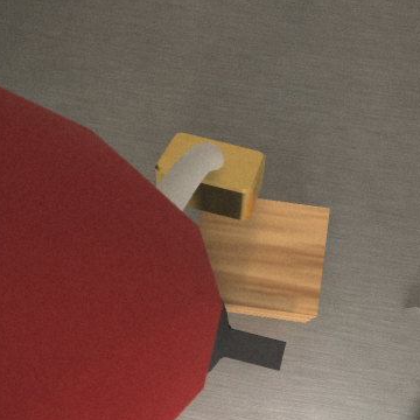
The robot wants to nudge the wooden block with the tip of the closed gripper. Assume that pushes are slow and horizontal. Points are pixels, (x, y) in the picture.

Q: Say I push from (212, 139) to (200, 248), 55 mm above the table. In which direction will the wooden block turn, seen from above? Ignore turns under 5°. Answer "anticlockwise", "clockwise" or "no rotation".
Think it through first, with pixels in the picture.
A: In the picture, it goes mostly down.
The center of mass is at (260, 264).
The push's line passes left of the center of mass.
Pushing down, left of the center of mass, turns it counterclockwise.
Answer: anticlockwise
